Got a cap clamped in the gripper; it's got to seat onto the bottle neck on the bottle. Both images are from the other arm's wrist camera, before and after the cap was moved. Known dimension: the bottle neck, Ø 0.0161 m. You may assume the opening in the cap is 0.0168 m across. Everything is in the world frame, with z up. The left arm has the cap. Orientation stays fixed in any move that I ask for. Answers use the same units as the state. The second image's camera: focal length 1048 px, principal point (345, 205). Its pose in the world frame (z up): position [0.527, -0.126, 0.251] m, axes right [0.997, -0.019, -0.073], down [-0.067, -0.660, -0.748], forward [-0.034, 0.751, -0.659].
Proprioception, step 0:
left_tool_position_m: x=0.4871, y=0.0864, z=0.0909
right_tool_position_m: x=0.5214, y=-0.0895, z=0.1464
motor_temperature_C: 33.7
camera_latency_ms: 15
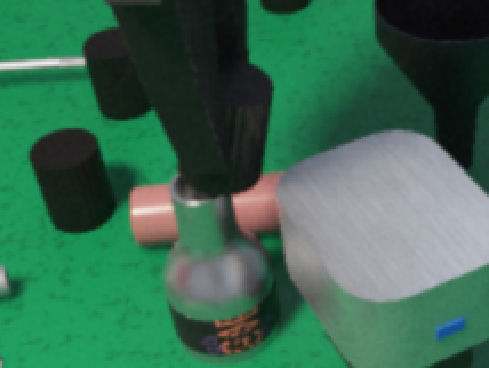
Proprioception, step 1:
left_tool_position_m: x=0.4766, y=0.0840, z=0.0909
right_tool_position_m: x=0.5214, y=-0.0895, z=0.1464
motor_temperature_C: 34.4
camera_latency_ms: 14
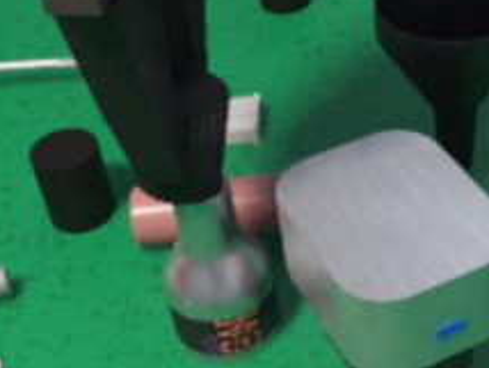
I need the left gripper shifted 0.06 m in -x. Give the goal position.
x=0.4166, y=0.0840, z=0.0909
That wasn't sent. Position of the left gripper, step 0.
x=0.4871, y=0.0864, z=0.0909
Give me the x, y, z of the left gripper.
x=0.4766, y=0.0840, z=0.0909
